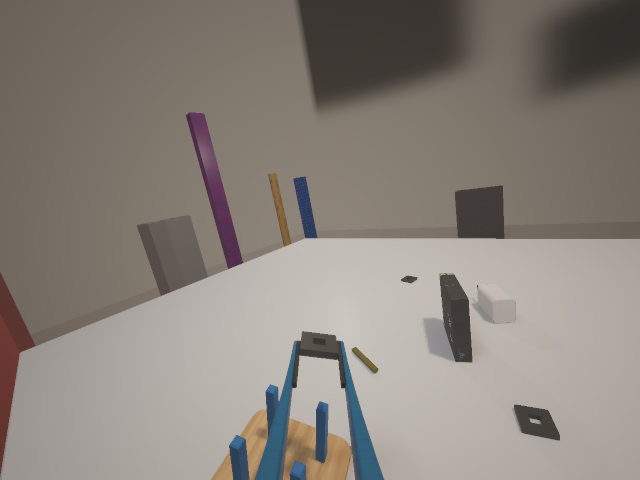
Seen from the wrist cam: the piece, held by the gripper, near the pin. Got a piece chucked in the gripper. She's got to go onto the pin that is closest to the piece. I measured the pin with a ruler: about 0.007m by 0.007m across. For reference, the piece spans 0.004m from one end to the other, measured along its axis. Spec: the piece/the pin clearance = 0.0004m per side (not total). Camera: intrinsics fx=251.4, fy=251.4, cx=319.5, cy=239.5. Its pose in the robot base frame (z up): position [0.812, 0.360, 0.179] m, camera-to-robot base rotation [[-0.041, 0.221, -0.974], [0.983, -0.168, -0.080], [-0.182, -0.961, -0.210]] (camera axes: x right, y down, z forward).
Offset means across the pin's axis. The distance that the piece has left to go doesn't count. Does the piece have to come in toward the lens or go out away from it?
out

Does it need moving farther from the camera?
Yes.

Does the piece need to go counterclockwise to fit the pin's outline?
No

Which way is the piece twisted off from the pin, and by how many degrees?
Counterclockwise, 21°
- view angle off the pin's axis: 40°

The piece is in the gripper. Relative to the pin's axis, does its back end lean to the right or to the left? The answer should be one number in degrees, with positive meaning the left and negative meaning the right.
-7

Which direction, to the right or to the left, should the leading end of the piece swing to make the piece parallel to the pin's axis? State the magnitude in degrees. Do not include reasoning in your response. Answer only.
right, 7°
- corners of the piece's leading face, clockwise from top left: [301, 337], [334, 341], [338, 360], [299, 355]

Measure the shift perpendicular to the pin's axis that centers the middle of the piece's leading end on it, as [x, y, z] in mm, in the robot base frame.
[-7.1, 3.3, -0.2]
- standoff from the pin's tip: 54.8 mm
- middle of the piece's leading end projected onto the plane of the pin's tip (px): [317, 414]

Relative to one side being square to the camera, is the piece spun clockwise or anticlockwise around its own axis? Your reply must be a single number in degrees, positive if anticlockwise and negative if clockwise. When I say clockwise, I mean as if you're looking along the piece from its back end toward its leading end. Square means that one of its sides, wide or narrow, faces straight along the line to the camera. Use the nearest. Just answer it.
5

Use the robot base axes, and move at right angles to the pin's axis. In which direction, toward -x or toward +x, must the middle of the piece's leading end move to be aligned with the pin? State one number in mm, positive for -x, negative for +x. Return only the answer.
7.1

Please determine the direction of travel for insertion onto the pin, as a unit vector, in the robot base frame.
[-0.06, -0.20, -0.98]
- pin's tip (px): [322, 405]
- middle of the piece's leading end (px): [318, 348]

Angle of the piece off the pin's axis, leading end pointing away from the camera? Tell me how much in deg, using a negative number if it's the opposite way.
-12

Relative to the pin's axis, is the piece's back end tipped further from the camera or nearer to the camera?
further

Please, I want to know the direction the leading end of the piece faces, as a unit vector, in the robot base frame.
[0.14, -0.31, -0.94]
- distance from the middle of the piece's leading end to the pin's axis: 7.8 mm
